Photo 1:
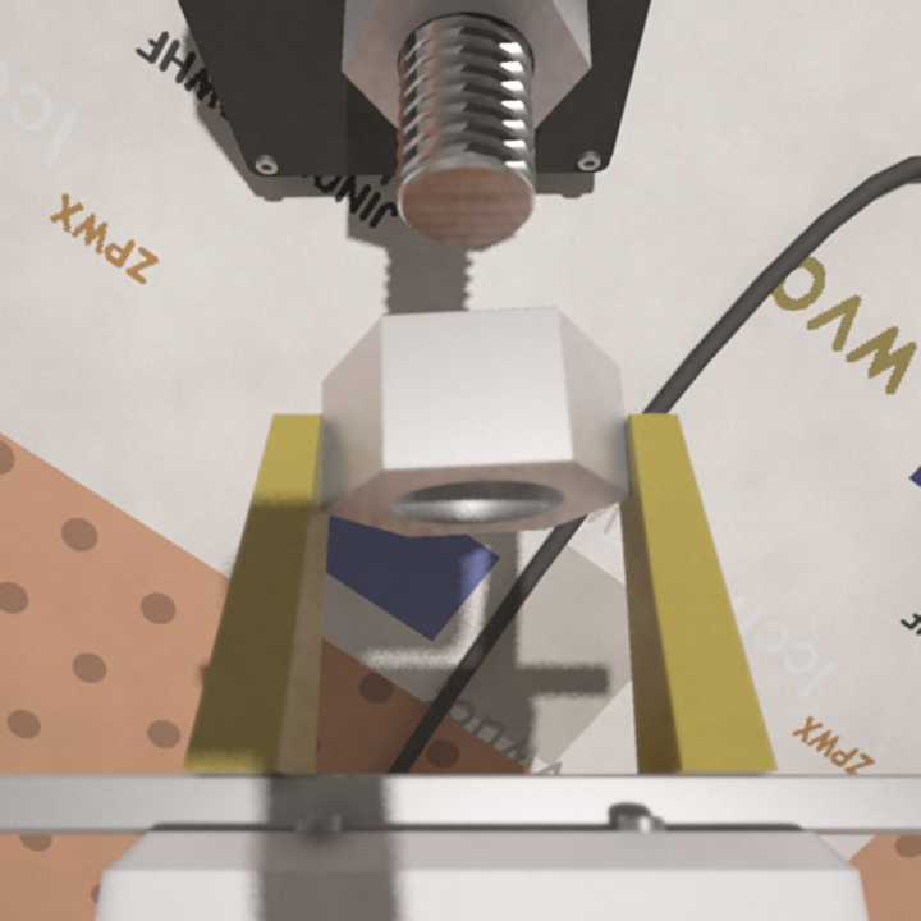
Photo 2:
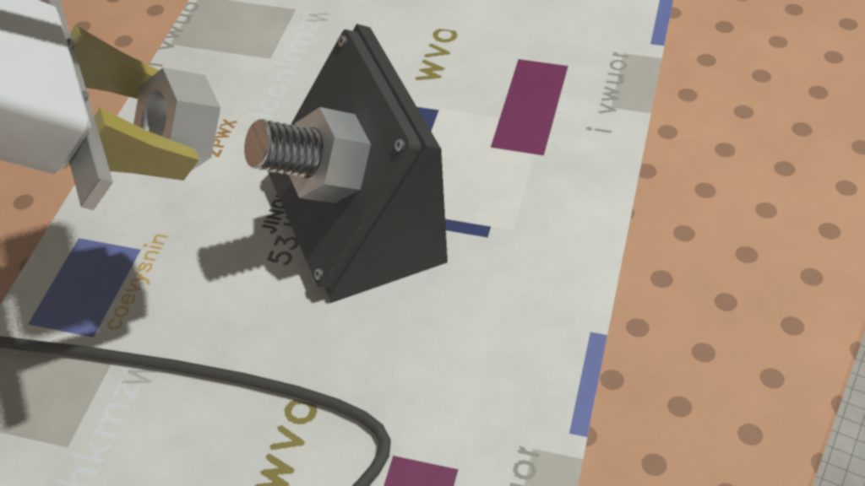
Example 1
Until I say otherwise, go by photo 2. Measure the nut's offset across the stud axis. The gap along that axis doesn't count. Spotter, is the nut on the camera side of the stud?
Yes
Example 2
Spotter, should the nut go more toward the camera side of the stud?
No
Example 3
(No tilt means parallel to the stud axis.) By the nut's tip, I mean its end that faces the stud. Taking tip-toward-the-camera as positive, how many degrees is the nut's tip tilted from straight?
-2.2 degrees
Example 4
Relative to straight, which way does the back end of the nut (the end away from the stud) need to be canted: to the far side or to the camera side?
Far side
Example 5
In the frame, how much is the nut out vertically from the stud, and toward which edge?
4 mm, toward the top edge
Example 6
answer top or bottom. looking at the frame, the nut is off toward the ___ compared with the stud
top
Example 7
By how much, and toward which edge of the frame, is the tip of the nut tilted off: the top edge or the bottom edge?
1.6° toward the top edge
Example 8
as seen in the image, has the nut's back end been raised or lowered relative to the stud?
it's been lowered.
